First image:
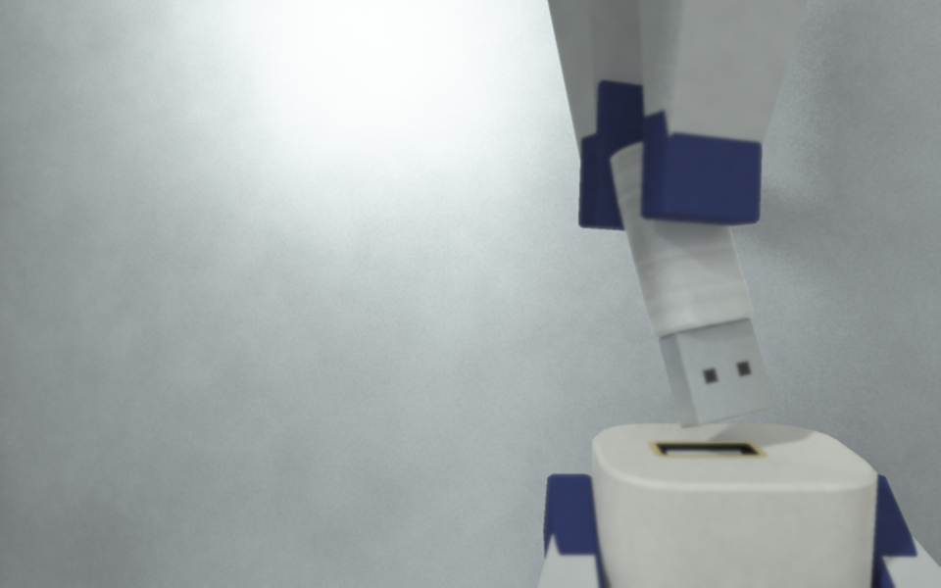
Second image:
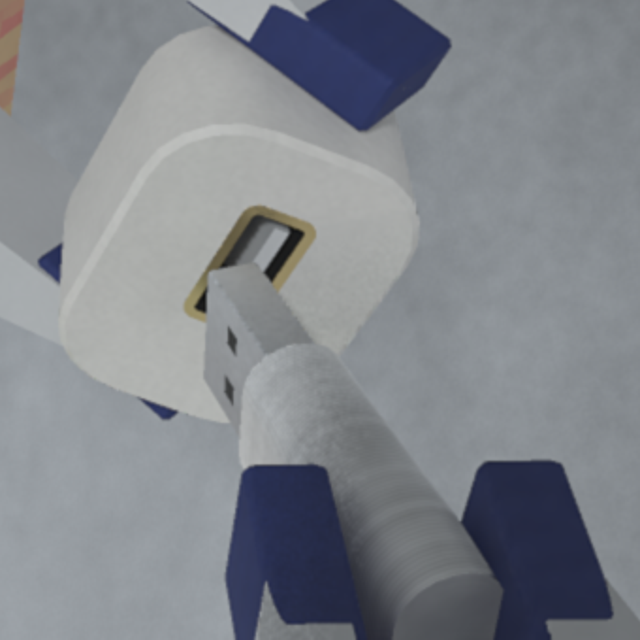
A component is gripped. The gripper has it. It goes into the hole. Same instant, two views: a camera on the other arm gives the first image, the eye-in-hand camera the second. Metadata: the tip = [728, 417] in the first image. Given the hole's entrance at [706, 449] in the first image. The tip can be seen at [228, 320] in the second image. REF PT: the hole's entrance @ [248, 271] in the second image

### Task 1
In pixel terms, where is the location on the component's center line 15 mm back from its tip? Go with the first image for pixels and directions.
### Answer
[698, 305]
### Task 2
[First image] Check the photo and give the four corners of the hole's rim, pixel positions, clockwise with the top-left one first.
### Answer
[654, 443], [748, 443], [760, 455], [662, 455]
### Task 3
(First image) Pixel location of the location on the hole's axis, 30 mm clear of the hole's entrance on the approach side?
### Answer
[714, 219]
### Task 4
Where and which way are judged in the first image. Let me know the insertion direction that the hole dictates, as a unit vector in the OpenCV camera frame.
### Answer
[0.00, 0.99, 0.13]
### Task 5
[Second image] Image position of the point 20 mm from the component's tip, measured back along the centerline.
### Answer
[331, 475]
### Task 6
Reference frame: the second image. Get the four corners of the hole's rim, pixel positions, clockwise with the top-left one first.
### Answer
[254, 212], [307, 231], [242, 326], [191, 308]
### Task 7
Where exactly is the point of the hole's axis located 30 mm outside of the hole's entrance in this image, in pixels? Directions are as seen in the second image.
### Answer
[269, 541]
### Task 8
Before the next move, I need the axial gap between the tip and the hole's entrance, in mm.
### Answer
4
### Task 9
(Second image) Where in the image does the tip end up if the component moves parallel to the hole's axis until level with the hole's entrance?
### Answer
[226, 286]
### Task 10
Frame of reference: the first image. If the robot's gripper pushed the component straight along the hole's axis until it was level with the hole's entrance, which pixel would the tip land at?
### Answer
[727, 451]
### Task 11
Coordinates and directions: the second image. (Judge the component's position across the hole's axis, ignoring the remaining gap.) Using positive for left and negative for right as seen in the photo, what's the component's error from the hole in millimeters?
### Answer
+2 mm
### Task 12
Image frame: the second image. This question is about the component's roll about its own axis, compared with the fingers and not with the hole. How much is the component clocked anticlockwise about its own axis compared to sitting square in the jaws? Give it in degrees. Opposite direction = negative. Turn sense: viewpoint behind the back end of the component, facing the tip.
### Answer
1.3
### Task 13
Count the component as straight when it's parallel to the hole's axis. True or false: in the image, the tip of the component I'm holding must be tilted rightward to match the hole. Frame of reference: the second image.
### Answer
True
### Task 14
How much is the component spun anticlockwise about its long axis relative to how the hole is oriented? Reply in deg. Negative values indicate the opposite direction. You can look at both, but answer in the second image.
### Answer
22.6
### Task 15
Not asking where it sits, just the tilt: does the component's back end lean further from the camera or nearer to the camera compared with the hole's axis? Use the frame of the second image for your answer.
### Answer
nearer
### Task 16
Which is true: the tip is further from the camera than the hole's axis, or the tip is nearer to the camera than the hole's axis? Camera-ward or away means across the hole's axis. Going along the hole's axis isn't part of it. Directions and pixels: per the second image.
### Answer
further
